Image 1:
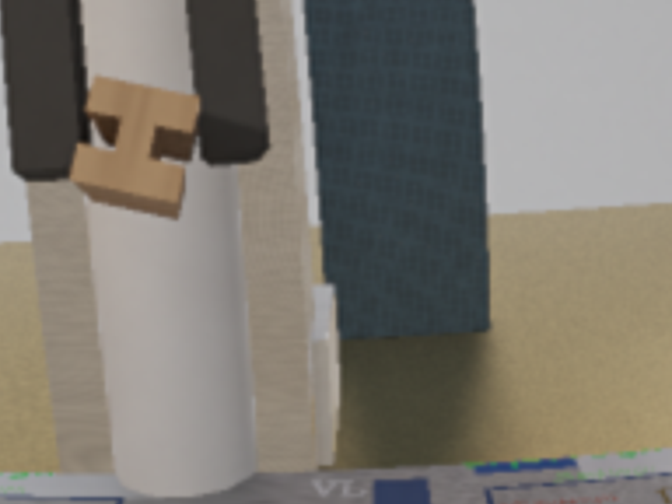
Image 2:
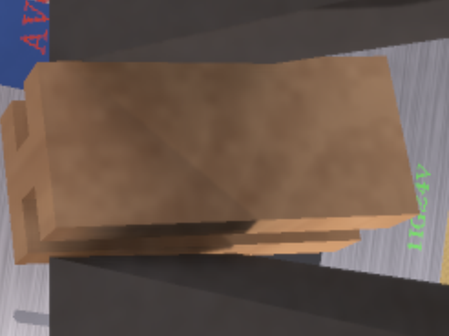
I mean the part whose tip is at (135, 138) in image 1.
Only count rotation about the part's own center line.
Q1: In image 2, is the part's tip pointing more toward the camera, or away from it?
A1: away
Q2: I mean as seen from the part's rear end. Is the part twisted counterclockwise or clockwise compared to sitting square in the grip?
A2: counterclockwise
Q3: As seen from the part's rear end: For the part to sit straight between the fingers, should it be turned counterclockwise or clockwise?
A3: clockwise
